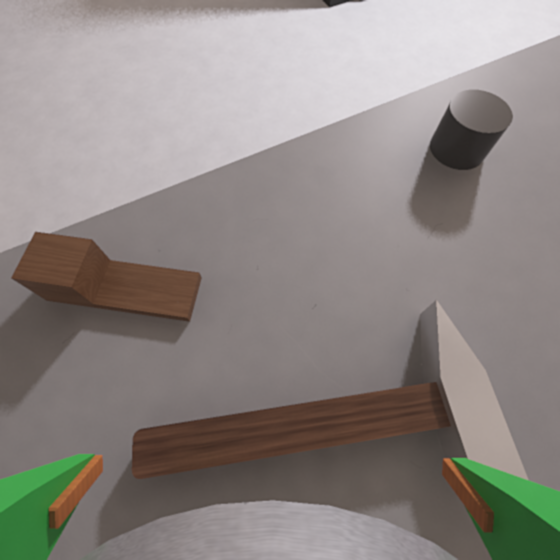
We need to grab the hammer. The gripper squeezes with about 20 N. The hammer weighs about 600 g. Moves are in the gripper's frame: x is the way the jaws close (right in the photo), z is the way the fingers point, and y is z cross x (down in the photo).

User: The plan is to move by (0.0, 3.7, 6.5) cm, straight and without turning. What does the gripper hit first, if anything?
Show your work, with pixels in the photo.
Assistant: Path of the gripper's tip: (273, 464) to (273, 456)
Height above the table: 11.2 cm to 3.7 cm
Nothing is in the way.
Answer: Nothing

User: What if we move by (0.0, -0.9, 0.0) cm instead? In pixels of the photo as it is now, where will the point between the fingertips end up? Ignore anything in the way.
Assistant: (273, 438)
